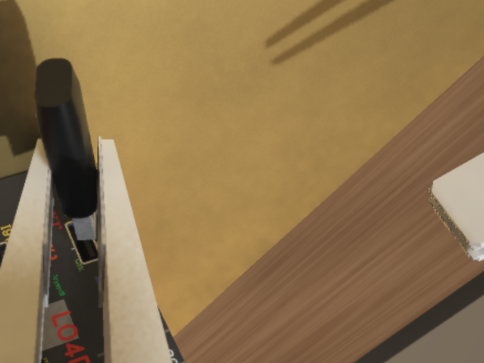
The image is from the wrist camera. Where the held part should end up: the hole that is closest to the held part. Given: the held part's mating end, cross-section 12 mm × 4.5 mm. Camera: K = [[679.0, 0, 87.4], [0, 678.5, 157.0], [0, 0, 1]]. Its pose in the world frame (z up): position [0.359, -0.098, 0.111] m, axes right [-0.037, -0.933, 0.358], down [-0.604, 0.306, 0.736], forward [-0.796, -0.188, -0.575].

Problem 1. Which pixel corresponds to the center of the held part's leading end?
[86, 218]
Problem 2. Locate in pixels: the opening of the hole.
[83, 240]
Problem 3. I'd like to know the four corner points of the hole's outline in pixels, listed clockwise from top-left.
[66, 224], [83, 219], [100, 257], [82, 263]
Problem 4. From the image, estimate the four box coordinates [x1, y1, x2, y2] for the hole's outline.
[66, 219, 100, 263]
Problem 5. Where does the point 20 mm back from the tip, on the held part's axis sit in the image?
[75, 171]
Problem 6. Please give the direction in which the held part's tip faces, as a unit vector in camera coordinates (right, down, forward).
[0.12, 0.59, 0.79]
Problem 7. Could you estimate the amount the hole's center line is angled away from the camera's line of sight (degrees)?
32
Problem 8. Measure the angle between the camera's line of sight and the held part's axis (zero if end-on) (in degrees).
32
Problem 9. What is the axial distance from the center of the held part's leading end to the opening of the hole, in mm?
10
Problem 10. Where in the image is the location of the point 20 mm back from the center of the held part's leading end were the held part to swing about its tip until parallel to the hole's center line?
[88, 169]
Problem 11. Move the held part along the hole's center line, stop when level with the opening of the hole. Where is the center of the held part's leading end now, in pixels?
[85, 239]
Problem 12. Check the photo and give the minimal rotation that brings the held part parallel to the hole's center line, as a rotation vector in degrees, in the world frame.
[0, -1, -8]
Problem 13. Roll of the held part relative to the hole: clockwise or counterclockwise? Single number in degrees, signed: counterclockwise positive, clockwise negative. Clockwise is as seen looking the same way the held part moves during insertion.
-21
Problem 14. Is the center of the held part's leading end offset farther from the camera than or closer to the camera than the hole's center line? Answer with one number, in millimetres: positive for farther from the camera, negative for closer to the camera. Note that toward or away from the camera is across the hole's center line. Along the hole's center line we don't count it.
0
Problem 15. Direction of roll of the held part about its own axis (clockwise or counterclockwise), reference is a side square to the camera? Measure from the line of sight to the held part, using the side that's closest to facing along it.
Clockwise
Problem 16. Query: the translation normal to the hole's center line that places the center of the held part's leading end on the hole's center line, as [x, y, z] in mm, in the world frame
[0.0, 0.7, 0.0]
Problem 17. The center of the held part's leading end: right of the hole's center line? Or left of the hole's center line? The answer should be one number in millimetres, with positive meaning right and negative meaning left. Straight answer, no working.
1
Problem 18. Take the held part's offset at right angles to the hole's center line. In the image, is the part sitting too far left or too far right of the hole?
Right
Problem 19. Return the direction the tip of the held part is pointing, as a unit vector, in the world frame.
[-1.00, -0.08, 0.03]
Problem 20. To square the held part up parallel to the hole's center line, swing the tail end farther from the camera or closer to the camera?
Farther
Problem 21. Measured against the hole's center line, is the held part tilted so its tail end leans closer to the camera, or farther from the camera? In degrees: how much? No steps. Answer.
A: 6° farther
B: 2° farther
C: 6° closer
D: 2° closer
D
